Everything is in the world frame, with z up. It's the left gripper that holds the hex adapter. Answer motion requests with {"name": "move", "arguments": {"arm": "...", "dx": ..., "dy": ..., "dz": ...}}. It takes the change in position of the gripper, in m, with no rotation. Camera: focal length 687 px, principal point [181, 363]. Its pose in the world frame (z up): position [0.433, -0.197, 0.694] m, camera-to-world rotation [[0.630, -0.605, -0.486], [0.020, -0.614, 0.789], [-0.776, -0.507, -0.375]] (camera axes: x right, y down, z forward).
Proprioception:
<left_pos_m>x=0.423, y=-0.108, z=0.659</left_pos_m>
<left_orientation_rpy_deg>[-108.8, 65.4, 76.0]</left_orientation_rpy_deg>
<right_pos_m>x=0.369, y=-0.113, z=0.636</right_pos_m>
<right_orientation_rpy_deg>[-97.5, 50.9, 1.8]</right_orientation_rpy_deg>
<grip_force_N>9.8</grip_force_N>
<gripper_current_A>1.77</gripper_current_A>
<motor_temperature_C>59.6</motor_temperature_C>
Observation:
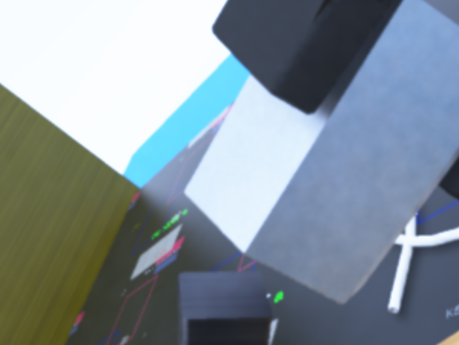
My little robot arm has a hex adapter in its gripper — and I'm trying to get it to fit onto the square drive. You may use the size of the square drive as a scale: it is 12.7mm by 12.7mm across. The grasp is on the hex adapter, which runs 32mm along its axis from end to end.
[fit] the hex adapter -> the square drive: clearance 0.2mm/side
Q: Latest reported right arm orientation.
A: [-97.5, 50.9, 1.8]

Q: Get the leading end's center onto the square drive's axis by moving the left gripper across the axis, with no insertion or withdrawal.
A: {"name": "move", "arguments": {"arm": "left", "dx": -0.004, "dy": 0.000, "dz": 0.005}}
